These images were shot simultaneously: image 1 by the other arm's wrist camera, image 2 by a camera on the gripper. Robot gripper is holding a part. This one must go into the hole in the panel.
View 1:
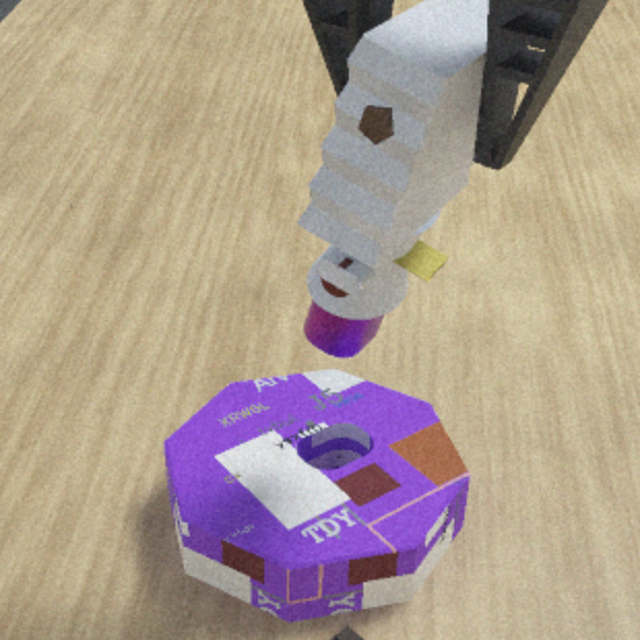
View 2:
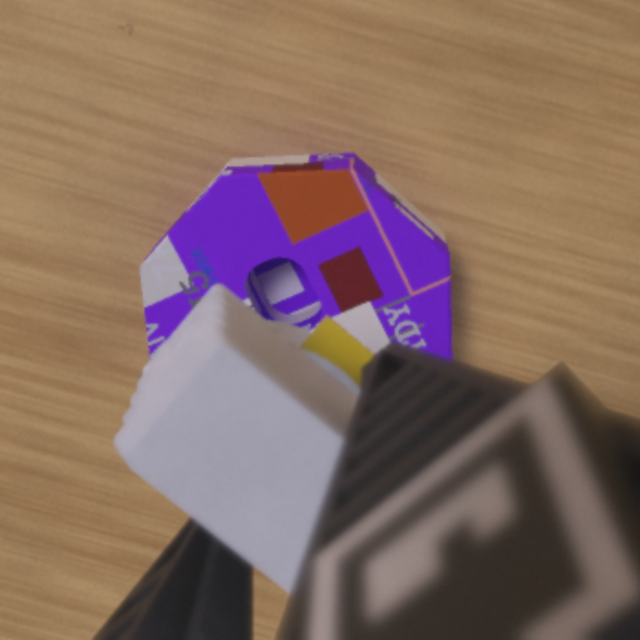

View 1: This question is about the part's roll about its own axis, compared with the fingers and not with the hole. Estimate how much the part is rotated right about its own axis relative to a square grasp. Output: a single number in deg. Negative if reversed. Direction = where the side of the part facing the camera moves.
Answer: 7
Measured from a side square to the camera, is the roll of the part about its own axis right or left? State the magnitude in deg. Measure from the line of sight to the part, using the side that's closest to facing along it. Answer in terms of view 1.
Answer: Left, 17°
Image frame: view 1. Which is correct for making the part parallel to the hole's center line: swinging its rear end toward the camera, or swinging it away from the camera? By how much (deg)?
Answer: Away, 5°
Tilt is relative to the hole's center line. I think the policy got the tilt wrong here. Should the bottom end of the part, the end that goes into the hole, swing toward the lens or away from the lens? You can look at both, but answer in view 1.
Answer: toward
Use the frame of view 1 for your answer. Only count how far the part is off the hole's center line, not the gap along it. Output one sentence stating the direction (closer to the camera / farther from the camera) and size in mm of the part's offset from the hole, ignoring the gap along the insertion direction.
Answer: The part is 2.8 mm closer to the camera.
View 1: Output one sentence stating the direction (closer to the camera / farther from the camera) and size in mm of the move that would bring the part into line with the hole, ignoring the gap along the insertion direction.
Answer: Move it 2.8 mm farther from the camera.
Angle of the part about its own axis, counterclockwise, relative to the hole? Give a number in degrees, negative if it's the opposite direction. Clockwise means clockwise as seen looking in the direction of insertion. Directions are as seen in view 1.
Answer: 24
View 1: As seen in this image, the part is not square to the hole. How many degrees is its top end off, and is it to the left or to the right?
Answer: 14 degrees, to the right
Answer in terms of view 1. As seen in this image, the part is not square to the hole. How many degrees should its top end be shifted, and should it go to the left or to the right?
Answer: 14 degrees, to the left
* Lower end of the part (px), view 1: [339, 331]
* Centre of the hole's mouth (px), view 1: [335, 445]
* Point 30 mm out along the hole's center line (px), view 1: [339, 330]
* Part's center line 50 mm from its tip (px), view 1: [424, 105]
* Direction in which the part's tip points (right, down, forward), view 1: [-0.26, 0.69, 0.67]
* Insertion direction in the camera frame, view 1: [-0.02, 0.79, 0.61]
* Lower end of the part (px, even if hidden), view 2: [283, 371]
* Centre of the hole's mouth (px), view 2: [283, 298]
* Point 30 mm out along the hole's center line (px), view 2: [268, 363]
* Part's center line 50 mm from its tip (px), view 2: [312, 474]
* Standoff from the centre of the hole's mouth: 31.5 mm
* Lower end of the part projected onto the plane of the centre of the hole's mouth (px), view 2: [297, 301]
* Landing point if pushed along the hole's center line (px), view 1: [335, 454]
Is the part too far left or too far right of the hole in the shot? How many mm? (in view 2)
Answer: Right, 2.8 mm
